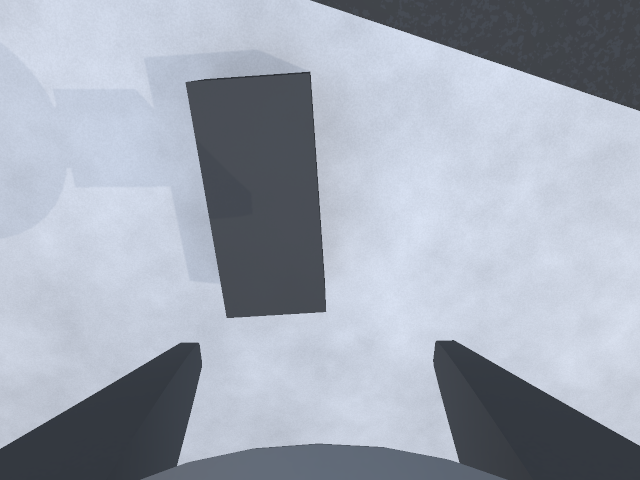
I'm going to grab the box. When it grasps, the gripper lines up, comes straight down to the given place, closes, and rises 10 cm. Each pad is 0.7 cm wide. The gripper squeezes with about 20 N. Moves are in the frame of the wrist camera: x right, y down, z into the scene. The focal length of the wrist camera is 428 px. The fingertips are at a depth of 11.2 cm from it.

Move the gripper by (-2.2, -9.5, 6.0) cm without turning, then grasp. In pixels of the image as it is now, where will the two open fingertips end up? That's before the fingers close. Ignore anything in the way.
(187, 77) and (339, 77)

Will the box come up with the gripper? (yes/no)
yes

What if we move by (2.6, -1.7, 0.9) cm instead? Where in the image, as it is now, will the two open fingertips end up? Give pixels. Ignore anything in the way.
(301, 283) and (516, 282)

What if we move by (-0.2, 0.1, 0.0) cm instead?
(192, 357) and (426, 355)

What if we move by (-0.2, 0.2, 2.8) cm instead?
(219, 338) and (405, 336)

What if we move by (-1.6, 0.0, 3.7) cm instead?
(185, 325) and (361, 323)

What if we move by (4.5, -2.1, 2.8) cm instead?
(363, 265) and (548, 263)

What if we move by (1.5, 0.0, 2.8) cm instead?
(270, 330) and (456, 328)
